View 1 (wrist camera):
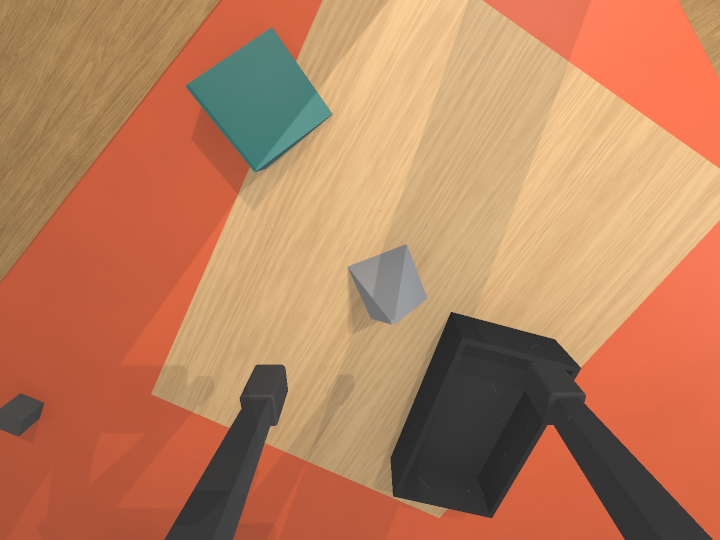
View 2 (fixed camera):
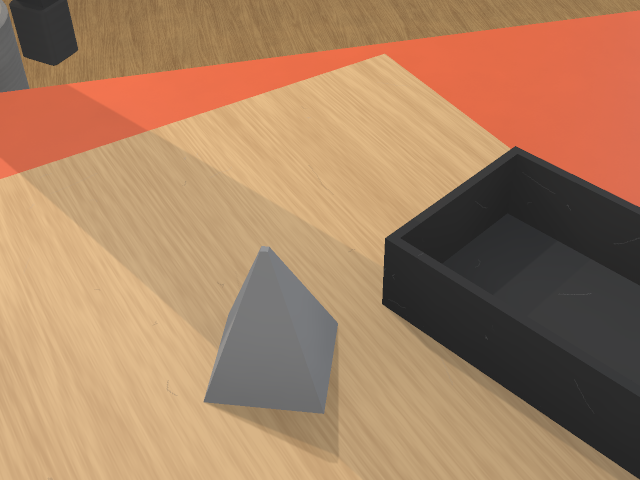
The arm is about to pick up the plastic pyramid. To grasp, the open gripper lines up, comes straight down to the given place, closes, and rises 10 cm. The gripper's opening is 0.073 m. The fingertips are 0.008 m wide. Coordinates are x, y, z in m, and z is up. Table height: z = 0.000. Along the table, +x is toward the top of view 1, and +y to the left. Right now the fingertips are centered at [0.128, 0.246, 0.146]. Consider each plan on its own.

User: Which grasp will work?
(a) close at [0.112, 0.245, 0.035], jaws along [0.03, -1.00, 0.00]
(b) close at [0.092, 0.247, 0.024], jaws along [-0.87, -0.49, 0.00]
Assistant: (b)
